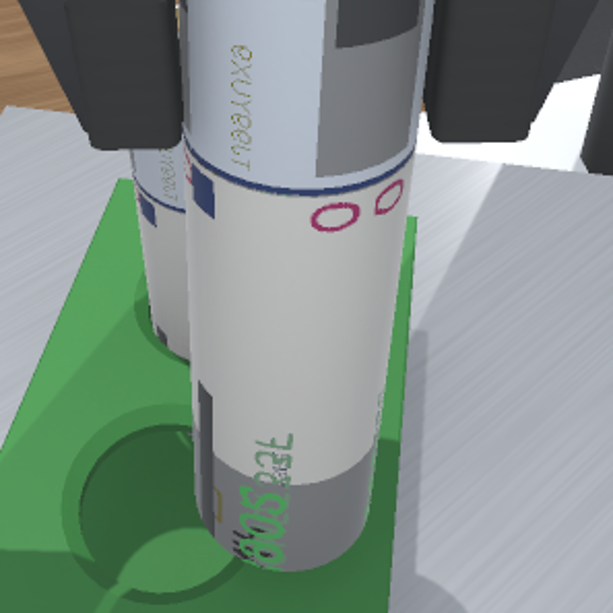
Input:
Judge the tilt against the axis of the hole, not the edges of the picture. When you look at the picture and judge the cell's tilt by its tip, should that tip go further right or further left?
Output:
The tip should go further right.

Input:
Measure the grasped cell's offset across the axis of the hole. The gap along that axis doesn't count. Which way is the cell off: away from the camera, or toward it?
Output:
toward

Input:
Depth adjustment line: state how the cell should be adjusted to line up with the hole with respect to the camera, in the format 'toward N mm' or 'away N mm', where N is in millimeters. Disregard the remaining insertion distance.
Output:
away 2 mm

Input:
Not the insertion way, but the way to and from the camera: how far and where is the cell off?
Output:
2 mm too close to the camera

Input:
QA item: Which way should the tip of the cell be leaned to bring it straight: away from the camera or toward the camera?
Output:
The tip should be leaned 8° away from the camera.

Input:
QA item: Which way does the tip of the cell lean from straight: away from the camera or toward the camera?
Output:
The tip leans 8° toward the camera.

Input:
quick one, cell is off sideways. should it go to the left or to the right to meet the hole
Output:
to the left

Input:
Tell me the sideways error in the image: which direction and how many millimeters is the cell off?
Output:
Right, 14 mm

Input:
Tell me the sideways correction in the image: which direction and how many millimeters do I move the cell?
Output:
Left, 14 mm
